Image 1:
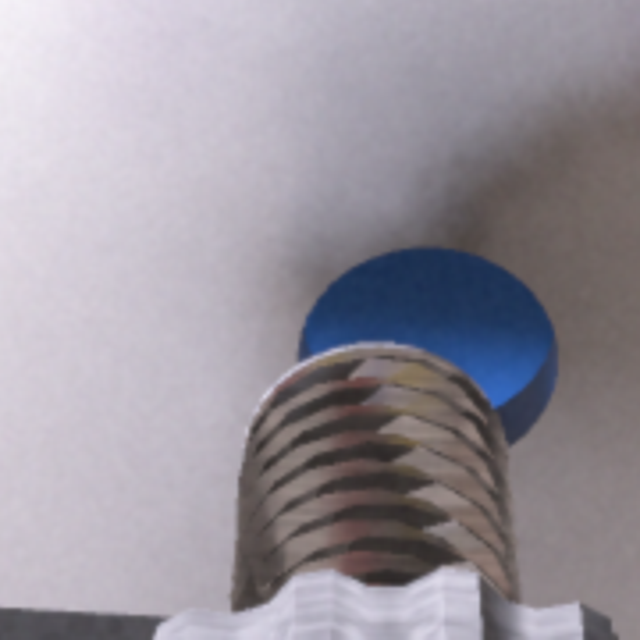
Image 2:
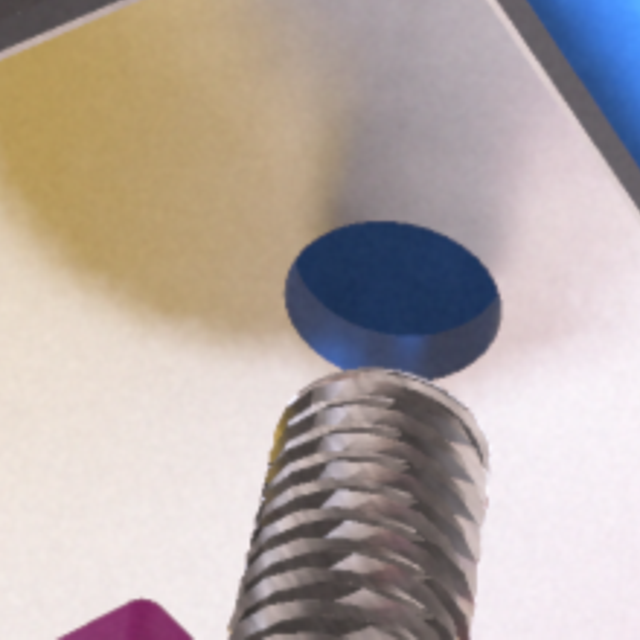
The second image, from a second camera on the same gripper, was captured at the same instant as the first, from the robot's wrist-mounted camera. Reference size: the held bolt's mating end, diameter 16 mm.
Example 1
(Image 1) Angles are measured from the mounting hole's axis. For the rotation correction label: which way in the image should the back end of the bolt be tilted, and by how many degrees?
Left, 3°

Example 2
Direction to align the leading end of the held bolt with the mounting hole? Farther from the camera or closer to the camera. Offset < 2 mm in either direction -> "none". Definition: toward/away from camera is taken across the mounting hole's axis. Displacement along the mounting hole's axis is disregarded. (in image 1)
none

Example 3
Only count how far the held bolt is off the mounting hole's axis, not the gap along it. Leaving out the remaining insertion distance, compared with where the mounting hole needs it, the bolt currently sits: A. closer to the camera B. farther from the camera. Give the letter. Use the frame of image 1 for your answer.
A

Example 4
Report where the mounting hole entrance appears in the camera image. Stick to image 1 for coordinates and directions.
(428, 360)

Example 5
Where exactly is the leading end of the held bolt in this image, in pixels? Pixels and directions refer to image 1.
(373, 450)

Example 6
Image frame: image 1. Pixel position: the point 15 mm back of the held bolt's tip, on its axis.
(376, 632)

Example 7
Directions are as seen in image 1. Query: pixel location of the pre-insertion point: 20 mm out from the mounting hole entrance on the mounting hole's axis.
(421, 584)

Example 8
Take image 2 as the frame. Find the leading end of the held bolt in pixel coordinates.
(384, 445)

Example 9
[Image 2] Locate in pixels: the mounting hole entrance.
(392, 303)

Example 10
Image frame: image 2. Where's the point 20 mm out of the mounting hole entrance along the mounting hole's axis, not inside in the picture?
(360, 524)

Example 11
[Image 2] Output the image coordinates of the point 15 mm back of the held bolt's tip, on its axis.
(352, 620)

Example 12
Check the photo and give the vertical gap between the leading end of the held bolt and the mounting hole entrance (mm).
10.4 mm

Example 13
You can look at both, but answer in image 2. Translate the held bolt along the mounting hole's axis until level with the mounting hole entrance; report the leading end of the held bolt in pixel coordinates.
(400, 336)

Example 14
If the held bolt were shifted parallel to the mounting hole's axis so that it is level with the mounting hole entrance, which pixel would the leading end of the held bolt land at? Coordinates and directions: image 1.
(380, 342)

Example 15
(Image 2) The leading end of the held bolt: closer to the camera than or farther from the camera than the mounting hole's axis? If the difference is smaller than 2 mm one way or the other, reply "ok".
farther
